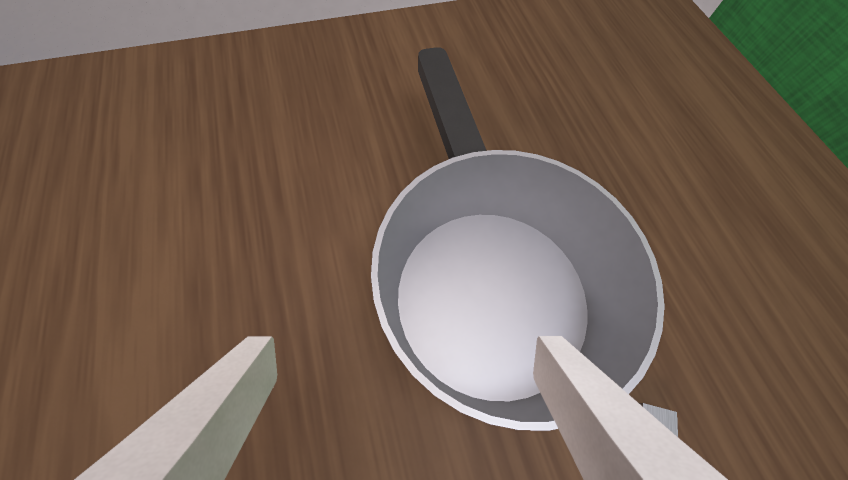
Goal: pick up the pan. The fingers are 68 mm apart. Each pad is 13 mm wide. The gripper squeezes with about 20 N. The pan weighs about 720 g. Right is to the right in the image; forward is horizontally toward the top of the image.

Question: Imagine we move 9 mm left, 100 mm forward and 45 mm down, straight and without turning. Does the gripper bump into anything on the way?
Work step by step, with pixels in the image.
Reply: Path of the gripper's tip: (407, 356) to (392, 154)
Height above the table: 154 mm to 109 mm
Nothing is in the way.
Answer: No

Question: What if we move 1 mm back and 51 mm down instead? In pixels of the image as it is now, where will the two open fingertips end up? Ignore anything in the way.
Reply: (318, 377) and (493, 376)

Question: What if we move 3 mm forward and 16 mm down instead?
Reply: (294, 354) and (517, 353)

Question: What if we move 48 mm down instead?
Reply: (317, 372) and (495, 371)

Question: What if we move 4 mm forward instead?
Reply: (277, 341) and (533, 340)

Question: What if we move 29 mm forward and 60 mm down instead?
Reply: (331, 304) and (484, 304)

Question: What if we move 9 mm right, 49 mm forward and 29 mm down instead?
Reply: (345, 234) and (518, 236)

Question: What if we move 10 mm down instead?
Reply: (287, 361) and (523, 360)
